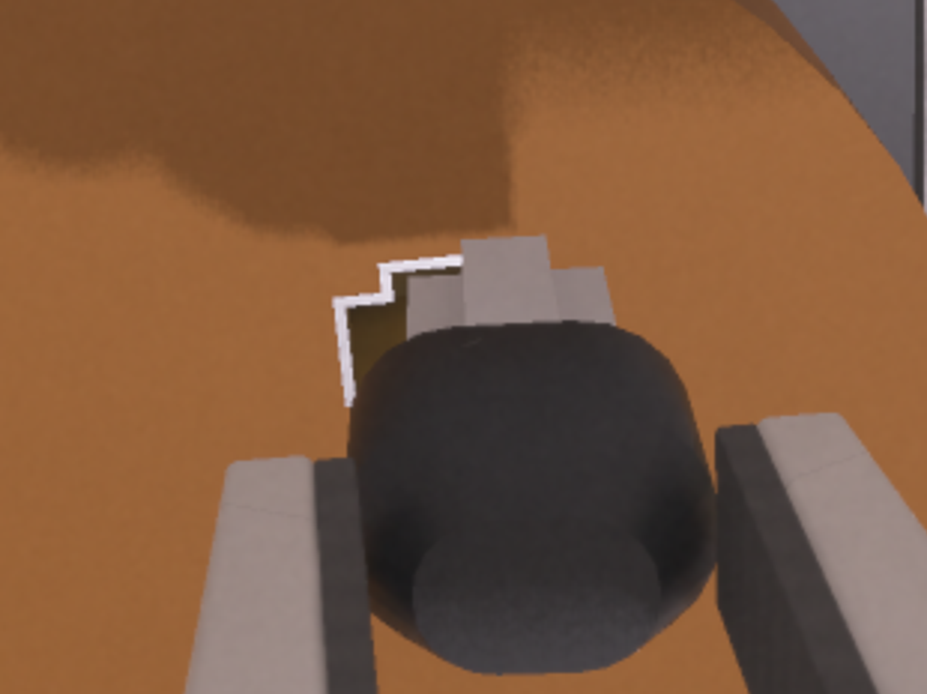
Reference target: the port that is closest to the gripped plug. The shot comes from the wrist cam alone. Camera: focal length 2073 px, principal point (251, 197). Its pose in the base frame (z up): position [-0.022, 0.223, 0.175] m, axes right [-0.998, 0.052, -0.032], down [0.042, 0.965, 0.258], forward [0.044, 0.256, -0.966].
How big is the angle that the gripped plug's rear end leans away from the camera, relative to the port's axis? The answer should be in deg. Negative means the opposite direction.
-4
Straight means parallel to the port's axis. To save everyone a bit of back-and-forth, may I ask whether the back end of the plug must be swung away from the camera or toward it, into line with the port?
Away
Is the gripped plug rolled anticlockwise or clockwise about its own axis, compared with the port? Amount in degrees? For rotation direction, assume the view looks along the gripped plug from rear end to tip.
clockwise, 2 deg
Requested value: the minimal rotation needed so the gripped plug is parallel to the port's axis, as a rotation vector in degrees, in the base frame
[-3, -3, 0]
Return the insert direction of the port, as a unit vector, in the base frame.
[0.01, -0.14, -0.99]
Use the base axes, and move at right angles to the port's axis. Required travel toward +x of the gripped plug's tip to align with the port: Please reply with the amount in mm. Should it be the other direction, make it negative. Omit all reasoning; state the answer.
+3.5
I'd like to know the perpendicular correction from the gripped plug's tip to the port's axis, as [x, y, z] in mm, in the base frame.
[3.5, 8.2, -1.1]
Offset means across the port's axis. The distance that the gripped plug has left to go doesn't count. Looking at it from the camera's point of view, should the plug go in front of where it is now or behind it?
behind
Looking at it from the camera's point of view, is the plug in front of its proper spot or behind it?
front
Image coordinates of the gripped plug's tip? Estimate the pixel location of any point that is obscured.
(507, 321)
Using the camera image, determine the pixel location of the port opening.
(436, 342)
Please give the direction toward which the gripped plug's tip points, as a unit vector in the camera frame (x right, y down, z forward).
[0.08, -0.34, 0.94]
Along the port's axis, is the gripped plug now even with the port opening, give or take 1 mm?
no
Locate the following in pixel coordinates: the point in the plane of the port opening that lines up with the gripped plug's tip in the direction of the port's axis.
(486, 229)
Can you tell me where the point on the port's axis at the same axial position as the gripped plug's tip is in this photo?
(451, 443)
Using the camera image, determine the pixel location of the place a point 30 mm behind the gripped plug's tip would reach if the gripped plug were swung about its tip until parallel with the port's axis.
(570, 602)
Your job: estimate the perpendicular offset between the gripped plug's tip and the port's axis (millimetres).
9.0 mm
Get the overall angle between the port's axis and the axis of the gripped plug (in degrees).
5 deg
